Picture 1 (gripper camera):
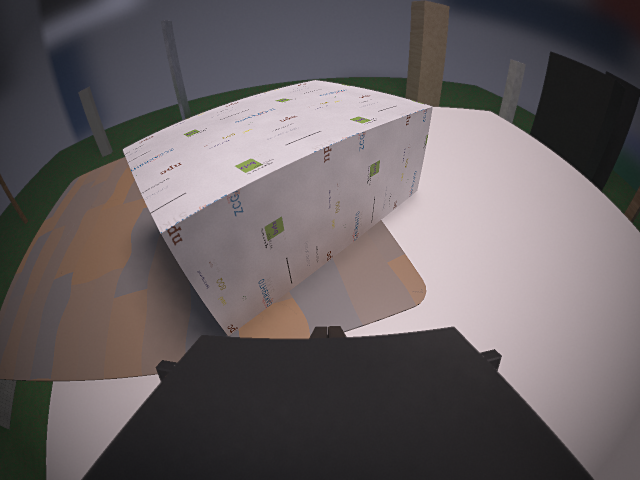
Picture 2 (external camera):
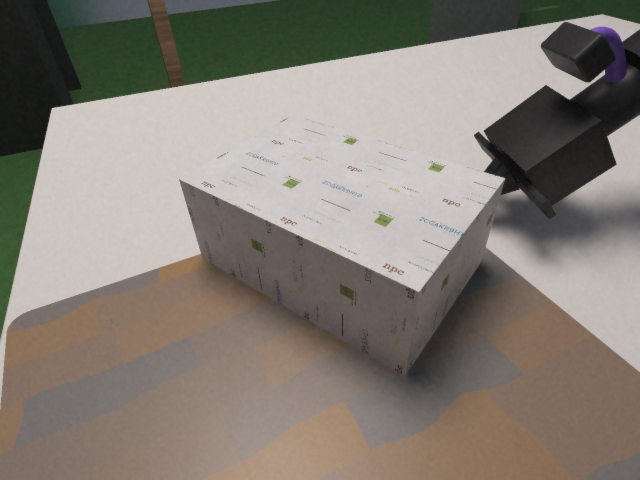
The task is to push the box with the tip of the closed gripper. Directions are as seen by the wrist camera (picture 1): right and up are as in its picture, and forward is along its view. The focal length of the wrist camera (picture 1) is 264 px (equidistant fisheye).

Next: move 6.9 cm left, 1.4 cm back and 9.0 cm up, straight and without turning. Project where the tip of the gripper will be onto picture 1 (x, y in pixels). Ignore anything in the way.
(185, 144)

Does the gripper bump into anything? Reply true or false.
true
